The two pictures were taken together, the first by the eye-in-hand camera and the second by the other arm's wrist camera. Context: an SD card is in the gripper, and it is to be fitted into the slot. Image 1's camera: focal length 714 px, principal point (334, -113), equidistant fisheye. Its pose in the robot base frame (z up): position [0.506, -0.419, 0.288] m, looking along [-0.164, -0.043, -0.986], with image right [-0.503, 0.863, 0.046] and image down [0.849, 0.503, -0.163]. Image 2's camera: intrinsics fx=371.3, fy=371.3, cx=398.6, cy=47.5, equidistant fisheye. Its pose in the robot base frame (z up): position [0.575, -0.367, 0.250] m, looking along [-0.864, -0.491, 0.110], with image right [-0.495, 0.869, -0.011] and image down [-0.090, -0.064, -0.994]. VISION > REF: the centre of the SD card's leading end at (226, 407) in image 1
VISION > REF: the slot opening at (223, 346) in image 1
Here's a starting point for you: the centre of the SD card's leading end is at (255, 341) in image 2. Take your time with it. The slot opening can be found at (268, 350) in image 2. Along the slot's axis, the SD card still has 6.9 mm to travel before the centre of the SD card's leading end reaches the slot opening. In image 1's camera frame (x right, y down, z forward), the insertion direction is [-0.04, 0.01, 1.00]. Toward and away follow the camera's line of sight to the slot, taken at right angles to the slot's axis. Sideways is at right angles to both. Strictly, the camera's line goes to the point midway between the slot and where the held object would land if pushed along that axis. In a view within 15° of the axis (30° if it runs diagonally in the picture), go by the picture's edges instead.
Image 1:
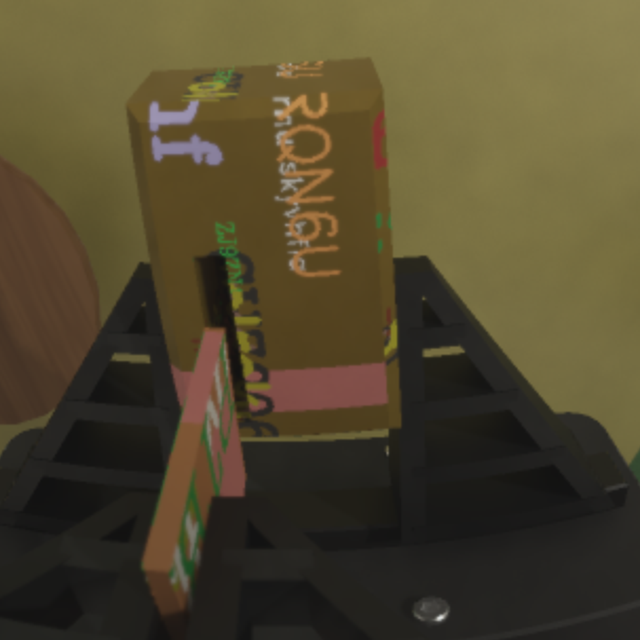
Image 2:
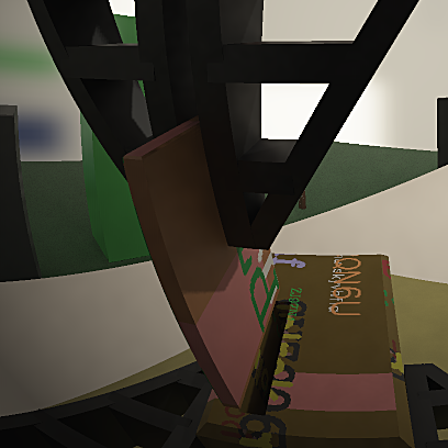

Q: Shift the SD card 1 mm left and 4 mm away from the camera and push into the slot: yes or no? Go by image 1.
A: No. That move goes the wrong way. Move the SD card 1 mm left and 4 mm towards the camera. Then push it straight in.
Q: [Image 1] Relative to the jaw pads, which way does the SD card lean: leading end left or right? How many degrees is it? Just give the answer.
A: right, 2°
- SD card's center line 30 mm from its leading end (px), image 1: (186, 625)
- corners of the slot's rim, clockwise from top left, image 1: (192, 256), (225, 255), (252, 421), (223, 422)
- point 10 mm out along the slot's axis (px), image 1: (215, 398)
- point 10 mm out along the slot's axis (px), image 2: (255, 306)
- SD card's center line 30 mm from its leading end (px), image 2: (200, 137)
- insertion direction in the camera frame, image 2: [0.01, 1.00, 0.05]
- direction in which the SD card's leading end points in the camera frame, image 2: [0.04, 1.00, 0.07]
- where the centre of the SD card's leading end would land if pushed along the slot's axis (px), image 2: (265, 370)
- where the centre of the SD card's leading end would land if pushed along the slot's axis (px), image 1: (231, 372)
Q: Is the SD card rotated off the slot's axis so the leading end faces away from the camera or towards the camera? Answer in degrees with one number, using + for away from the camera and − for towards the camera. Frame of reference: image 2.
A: 0
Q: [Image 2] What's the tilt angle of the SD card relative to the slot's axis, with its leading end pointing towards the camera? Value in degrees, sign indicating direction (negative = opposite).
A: 0
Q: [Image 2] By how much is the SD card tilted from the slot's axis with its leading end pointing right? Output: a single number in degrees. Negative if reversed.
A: 2
